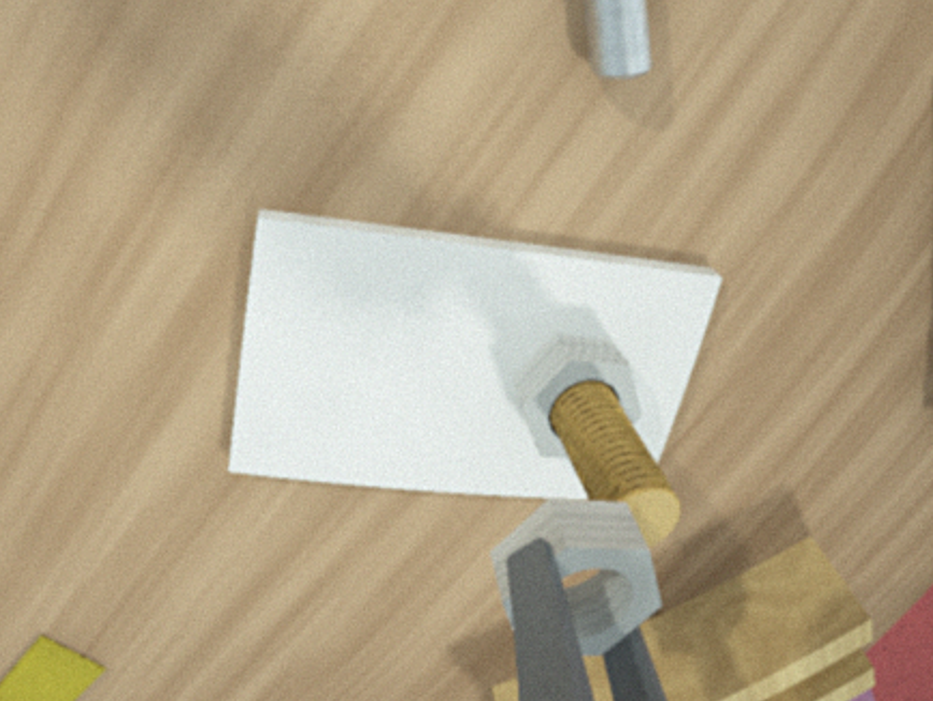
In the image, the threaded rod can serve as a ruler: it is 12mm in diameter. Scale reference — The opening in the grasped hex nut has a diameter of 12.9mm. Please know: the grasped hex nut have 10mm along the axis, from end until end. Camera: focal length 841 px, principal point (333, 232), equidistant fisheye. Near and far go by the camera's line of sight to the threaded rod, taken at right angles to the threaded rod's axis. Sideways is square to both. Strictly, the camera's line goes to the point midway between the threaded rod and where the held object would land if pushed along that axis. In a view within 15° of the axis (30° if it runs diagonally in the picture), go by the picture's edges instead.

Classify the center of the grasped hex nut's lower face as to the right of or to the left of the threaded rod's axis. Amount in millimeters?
11.5 mm left
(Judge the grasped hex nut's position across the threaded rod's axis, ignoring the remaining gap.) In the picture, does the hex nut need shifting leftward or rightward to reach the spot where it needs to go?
It needs shifting rightward.
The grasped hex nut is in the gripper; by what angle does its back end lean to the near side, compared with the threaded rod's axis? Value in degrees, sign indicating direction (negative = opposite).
1.5
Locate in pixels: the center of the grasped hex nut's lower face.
(567, 554)
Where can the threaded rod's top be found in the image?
(643, 521)
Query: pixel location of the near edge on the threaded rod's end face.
(632, 495)
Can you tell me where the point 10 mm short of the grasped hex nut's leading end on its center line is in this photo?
(584, 604)
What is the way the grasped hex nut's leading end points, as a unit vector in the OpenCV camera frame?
[0.00, -0.33, 0.94]
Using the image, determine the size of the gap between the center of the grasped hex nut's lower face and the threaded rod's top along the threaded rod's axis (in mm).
2.7
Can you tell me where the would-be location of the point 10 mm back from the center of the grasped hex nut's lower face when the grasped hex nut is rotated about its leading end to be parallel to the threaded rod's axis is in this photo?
(586, 604)
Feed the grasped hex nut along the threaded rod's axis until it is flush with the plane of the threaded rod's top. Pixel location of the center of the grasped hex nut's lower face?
(562, 542)
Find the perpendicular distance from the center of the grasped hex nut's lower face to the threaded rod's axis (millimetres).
12.1
